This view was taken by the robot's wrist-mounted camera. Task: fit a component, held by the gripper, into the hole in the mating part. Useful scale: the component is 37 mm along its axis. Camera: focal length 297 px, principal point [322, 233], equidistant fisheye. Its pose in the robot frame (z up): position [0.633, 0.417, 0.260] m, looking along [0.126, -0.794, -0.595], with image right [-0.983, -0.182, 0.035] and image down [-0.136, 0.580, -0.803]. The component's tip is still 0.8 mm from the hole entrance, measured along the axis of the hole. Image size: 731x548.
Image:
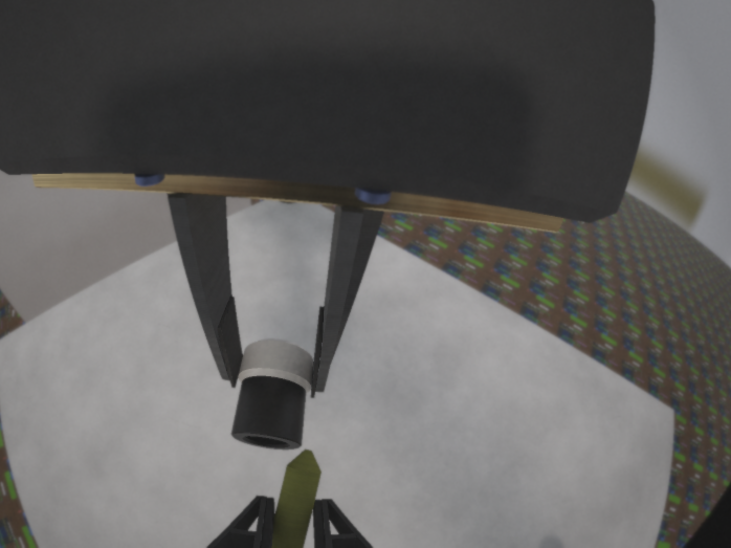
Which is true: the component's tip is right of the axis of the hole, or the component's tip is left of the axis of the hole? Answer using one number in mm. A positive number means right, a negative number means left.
12.6

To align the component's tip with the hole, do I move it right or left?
Left

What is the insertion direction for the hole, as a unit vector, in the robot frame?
[0.14, -0.99, 0.01]

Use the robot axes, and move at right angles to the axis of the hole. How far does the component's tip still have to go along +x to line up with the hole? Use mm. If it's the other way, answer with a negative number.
12.4

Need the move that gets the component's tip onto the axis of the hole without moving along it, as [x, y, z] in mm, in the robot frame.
[12.4, 1.7, 1.3]

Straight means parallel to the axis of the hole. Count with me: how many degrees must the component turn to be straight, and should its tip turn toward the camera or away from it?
17 degrees, away from the camera.

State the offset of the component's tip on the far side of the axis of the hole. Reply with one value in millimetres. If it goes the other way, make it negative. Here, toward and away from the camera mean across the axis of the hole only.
0.2

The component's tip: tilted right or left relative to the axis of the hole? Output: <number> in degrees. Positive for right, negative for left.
7

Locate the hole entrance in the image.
[266, 442]

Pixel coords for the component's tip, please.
[308, 449]

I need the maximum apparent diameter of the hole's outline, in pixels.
43 px

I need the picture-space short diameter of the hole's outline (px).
8 px

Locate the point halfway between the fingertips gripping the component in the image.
[294, 505]

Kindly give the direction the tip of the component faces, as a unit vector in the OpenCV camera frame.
[0.19, -0.79, 0.59]

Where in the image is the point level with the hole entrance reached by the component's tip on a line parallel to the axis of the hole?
[308, 447]

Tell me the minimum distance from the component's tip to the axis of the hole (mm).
12.6 mm
